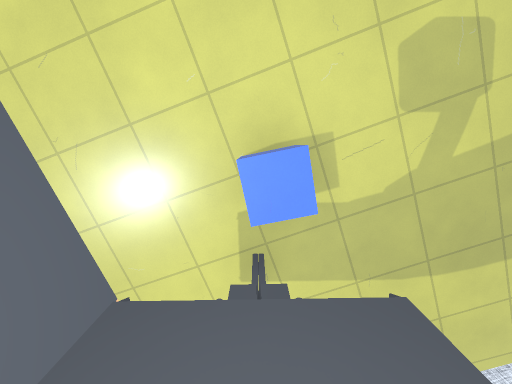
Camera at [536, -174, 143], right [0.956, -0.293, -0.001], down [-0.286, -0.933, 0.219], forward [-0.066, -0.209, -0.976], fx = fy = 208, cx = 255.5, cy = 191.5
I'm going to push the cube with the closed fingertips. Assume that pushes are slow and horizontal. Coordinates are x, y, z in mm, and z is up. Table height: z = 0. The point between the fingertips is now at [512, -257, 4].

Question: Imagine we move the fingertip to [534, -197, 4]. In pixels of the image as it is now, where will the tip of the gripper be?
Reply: [263, 178]

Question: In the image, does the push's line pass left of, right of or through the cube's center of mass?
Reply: Left of it

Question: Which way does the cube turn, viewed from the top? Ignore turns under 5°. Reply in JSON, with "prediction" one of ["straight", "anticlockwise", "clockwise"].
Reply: {"prediction": "clockwise"}

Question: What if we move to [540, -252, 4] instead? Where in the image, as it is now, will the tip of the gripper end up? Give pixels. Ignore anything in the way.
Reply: [292, 248]

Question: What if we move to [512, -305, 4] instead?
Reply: [275, 316]
